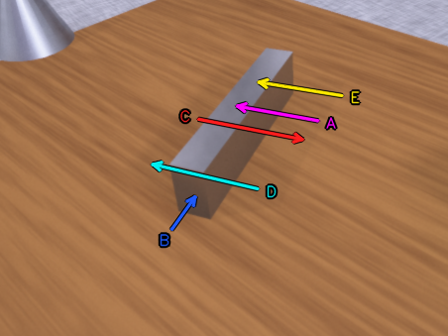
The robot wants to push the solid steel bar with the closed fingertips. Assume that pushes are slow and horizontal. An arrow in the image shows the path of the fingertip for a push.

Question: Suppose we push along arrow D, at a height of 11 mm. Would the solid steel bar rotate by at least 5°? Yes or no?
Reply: Yes
